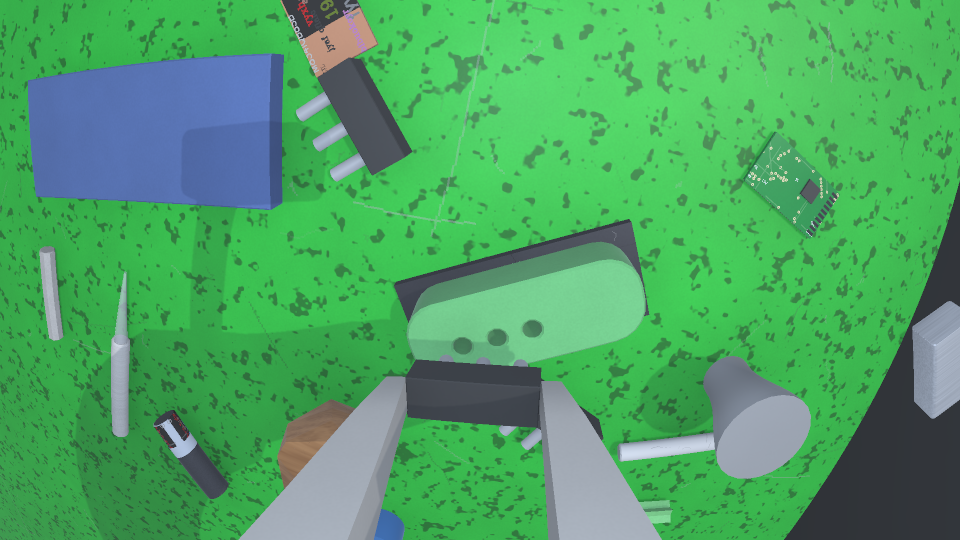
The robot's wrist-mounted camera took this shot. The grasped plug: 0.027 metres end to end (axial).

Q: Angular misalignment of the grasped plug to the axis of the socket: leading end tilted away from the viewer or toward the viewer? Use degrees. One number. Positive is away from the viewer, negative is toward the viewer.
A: 6
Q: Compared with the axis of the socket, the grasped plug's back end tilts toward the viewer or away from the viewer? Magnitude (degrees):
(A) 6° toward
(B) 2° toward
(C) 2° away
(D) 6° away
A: A
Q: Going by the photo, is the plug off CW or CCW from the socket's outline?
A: It's off 17° CW.
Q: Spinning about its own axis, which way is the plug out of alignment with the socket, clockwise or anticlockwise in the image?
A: It's out clockwise.
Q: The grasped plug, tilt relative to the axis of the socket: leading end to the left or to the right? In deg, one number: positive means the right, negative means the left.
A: 5
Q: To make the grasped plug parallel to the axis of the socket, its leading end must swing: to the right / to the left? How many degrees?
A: left, 5°
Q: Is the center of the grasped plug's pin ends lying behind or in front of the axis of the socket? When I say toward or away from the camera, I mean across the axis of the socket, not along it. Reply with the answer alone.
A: behind
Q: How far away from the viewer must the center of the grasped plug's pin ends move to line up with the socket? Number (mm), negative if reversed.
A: -5.4
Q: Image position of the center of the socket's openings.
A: (497, 338)
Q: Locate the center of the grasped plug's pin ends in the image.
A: (483, 363)
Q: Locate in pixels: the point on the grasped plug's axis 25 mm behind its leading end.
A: (472, 401)
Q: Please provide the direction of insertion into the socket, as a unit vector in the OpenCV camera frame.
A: [0.05, -0.36, 0.93]
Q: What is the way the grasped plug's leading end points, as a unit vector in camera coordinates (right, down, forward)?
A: [0.13, -0.25, 0.96]
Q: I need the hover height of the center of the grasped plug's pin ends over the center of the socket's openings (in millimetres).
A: 7.4 mm
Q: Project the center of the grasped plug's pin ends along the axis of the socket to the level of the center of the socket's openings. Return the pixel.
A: (484, 352)
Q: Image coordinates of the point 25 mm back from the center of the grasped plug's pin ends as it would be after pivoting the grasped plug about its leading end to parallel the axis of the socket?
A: (479, 409)
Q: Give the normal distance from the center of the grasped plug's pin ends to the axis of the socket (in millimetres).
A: 6.6 mm
